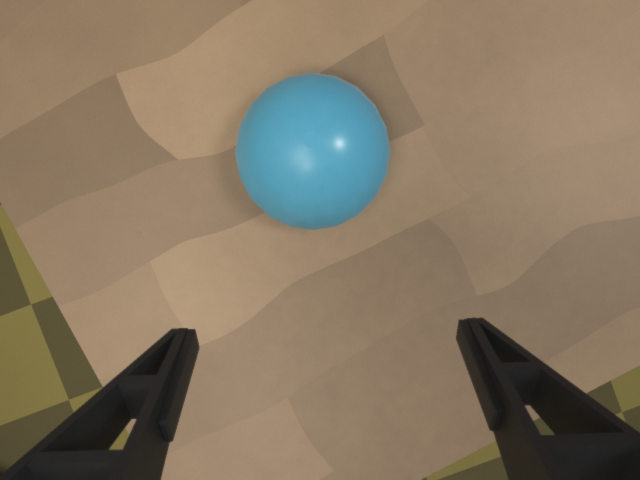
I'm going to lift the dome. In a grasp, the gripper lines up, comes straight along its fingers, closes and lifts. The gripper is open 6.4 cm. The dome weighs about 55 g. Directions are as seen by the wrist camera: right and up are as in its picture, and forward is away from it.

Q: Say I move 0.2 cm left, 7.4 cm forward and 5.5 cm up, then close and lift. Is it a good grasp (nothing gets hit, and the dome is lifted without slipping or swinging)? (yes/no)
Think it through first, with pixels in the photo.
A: Open fingertips: [240, 164] and [397, 158]
Their height above the table: 2.7 cm
Way in: clear.
The fingers overlap it by 0.8 cm from their tips.
They meet a corner or a slope.
That's too steep for friction to hold.
Answer: no

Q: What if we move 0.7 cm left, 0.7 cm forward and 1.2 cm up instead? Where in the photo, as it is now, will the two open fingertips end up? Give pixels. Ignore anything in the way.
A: [177, 285] and [421, 276]

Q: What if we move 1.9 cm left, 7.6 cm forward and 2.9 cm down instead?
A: [201, 368] and [356, 362]

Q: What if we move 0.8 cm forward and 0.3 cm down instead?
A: [206, 340] and [447, 331]

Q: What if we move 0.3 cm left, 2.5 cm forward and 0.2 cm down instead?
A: [208, 325] and [421, 317]

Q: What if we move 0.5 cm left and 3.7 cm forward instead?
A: [212, 314] and [408, 306]

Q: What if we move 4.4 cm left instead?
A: [19, 337] and [277, 328]

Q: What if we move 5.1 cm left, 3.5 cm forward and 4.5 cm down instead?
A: [69, 454] and [267, 447]
